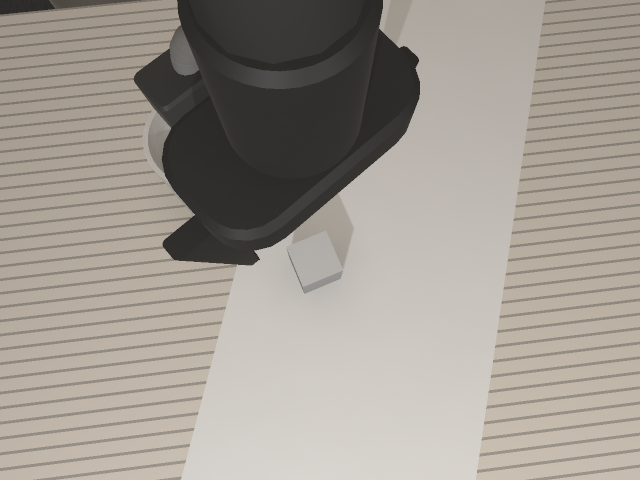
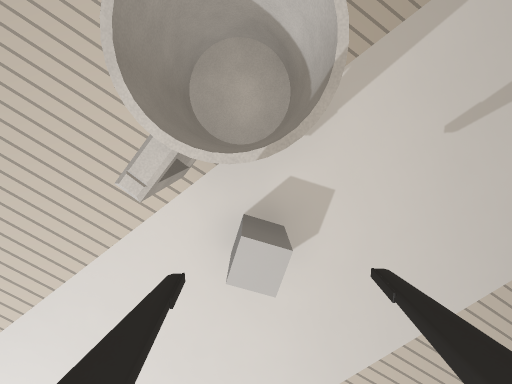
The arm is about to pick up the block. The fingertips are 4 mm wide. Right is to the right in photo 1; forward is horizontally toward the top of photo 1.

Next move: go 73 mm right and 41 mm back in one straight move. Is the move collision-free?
Yes
